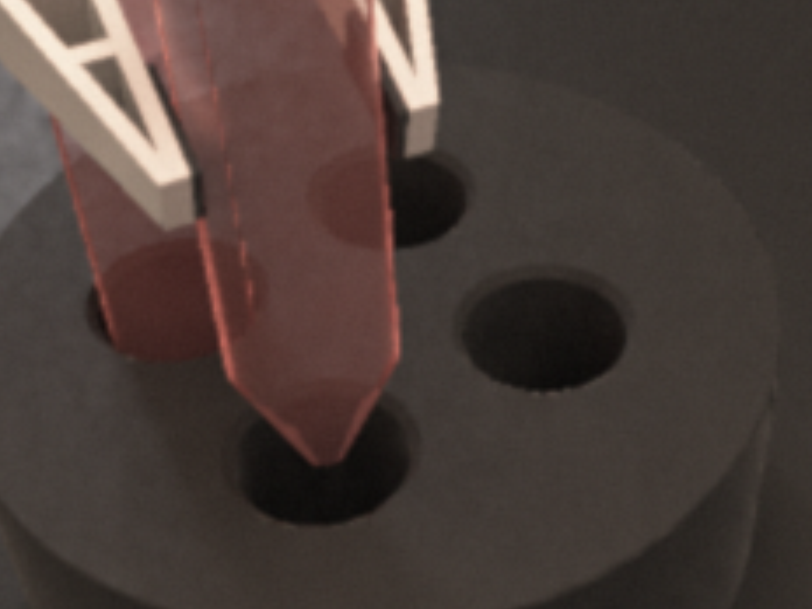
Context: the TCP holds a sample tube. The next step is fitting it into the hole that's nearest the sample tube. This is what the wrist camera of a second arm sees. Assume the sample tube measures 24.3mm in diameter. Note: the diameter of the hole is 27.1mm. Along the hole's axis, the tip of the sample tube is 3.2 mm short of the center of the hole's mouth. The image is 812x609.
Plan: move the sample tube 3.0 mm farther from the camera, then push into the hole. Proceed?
Yes. It's already straight, so go ahead.
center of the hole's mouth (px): (321, 450)
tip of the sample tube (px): (325, 450)
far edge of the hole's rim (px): (312, 387)
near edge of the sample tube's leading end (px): (327, 465)
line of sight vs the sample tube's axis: 41°
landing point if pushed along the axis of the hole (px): (327, 464)
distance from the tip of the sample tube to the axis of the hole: 3.1 mm
